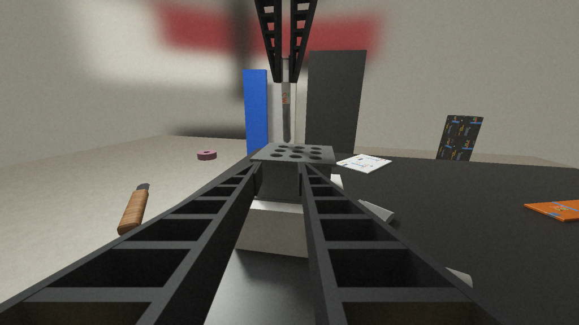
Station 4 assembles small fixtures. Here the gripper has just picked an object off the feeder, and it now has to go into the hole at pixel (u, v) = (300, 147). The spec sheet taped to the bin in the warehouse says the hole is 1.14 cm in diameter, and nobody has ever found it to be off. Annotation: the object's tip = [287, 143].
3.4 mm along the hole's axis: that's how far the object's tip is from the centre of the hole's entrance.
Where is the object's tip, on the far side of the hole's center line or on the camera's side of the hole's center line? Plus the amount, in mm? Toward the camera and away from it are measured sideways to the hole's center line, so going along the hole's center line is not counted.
Can't tell exactly from this view: probably between 10 mm to the camera's side and 9 mm to the far side. A closer look or another angle would help.
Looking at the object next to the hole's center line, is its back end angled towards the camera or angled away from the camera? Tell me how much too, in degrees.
Away, 0.5 degrees
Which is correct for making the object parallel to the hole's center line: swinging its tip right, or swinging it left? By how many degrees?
Left, 2.0 degrees
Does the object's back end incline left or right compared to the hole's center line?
Left
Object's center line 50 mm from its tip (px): [286, 93]
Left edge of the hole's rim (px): [294, 147]
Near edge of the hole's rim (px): [300, 148]
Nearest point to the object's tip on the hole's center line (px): [300, 144]
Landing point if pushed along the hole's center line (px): [286, 146]
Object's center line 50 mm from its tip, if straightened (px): [287, 93]
